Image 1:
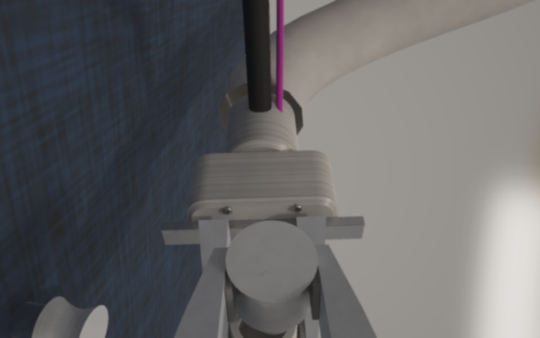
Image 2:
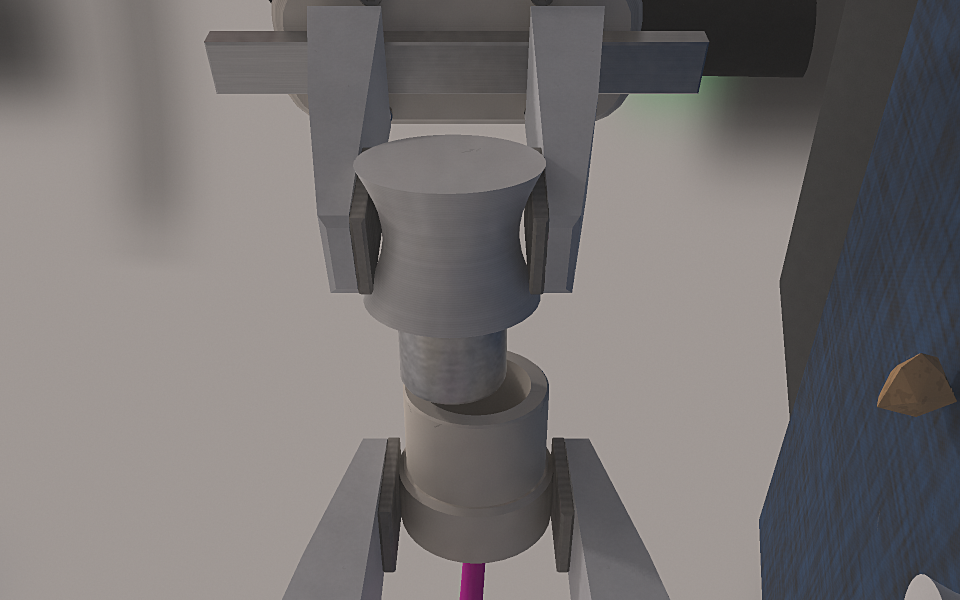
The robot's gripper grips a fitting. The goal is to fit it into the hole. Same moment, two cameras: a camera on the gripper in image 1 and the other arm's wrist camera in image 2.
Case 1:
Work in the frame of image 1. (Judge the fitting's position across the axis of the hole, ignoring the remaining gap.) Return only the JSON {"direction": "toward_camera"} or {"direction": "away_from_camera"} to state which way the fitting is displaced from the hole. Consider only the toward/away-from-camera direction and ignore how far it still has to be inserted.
{"direction": "away_from_camera"}
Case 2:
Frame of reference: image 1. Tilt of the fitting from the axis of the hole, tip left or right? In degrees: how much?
0°
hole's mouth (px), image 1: [263, 320]
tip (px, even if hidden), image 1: [273, 311]
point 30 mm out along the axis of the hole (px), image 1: [260, 281]
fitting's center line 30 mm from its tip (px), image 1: [272, 271]
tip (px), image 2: [453, 375]
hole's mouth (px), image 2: [476, 383]
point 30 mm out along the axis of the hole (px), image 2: [476, 223]
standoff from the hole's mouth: 2.8 mm
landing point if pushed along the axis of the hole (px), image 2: [453, 389]
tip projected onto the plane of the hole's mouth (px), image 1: [273, 314]
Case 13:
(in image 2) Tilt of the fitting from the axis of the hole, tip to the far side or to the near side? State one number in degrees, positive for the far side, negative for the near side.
0
